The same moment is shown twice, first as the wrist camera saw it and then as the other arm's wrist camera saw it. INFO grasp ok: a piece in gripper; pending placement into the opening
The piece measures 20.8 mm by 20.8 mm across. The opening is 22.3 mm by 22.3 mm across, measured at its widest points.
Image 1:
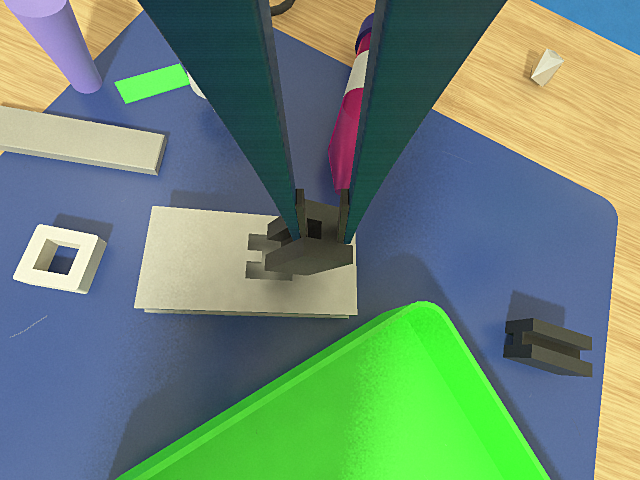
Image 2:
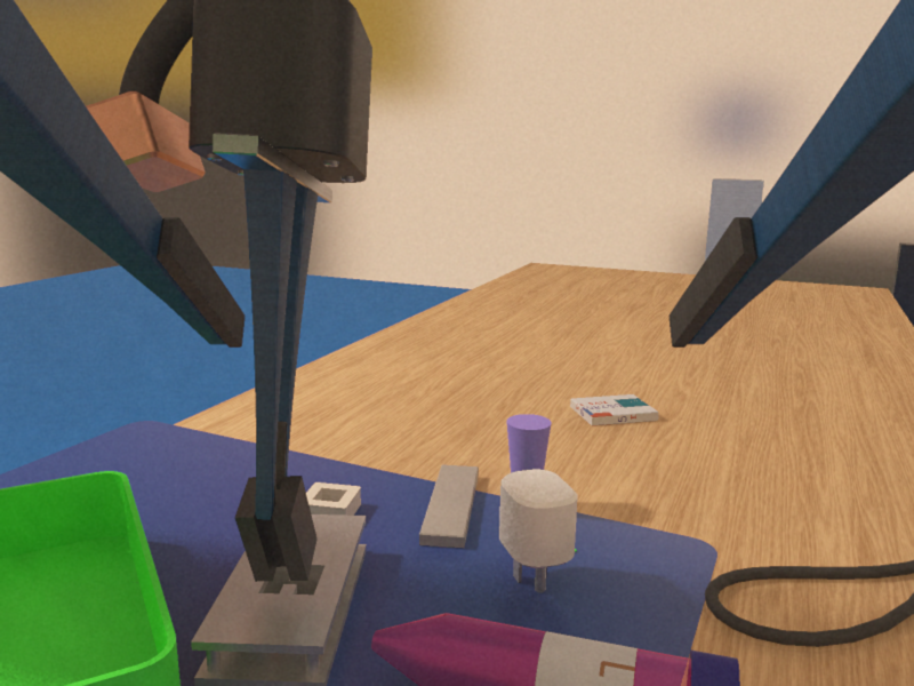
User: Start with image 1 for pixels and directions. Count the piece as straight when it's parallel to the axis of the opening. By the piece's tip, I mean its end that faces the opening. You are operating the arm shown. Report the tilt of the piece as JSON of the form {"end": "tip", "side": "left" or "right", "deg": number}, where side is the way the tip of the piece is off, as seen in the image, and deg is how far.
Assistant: {"end": "tip", "side": "left", "deg": 20.0}
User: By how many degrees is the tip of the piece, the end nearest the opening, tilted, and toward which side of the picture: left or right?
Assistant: 20.0° to the left
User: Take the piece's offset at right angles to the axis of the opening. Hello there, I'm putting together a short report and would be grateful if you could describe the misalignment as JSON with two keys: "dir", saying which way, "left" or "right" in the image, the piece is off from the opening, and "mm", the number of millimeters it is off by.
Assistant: {"dir": "right", "mm": 6.9}
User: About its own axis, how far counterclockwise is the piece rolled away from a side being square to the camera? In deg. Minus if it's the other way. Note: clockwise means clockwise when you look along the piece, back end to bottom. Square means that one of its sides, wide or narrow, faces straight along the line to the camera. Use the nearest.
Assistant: -29.7
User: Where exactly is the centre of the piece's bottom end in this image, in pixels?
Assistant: [287, 250]
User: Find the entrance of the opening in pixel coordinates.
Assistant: [270, 256]
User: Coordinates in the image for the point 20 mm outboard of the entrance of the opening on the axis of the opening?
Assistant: [273, 244]
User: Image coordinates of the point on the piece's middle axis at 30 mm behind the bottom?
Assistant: [321, 235]
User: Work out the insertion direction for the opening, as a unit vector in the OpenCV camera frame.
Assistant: [-0.20, 0.31, 0.93]
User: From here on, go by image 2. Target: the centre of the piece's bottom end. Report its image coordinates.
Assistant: [287, 559]
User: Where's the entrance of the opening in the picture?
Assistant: [292, 578]
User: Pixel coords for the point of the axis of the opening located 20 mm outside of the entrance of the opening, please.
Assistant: [290, 534]
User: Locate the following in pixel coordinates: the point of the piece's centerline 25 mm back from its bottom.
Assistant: [274, 515]
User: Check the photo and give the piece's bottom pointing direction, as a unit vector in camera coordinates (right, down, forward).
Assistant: [0.06, 0.83, 0.56]
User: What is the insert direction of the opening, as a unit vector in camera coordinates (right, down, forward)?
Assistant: [-0.01, 0.97, 0.25]
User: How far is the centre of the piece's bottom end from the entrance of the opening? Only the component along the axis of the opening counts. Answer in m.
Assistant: 0.0128 m
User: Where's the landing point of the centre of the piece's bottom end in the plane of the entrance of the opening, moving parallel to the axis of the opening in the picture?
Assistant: [288, 588]
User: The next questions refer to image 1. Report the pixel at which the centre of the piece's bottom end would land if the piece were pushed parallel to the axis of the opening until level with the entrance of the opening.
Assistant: [285, 257]
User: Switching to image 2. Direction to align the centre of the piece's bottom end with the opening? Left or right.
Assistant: right
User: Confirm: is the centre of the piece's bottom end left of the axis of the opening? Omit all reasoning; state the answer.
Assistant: yes
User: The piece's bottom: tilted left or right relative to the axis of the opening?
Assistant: right
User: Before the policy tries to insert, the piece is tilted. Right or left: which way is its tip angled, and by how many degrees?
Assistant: Right, 8.6 degrees
